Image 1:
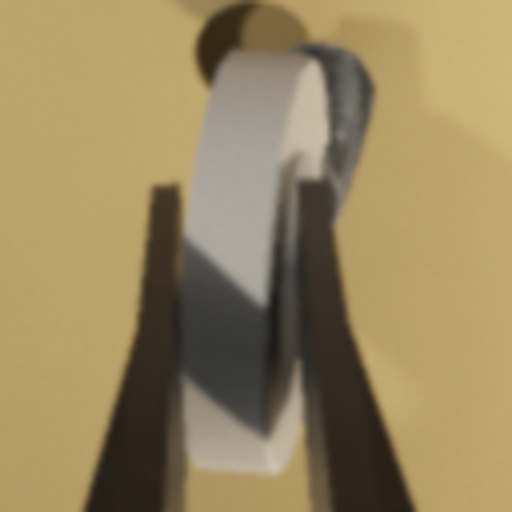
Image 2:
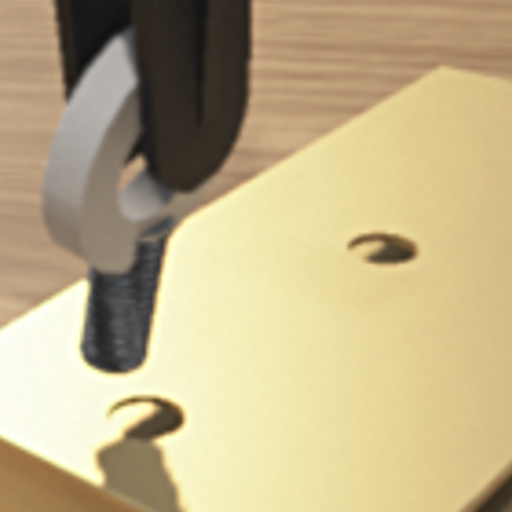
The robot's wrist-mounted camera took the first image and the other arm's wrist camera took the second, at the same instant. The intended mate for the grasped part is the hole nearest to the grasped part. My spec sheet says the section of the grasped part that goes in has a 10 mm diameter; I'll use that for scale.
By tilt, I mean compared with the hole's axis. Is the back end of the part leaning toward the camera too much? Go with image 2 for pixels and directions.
Yes
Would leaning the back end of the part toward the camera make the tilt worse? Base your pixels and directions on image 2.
Yes
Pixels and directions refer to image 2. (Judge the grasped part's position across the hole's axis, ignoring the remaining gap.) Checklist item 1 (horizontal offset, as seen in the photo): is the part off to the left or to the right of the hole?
Left
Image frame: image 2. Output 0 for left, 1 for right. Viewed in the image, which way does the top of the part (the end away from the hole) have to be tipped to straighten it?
0
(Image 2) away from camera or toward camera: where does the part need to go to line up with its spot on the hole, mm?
toward camera, 4 mm
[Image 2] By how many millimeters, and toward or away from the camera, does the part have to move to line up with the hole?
4 mm toward the camera.
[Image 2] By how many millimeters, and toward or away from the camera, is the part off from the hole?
4 mm away from the camera.
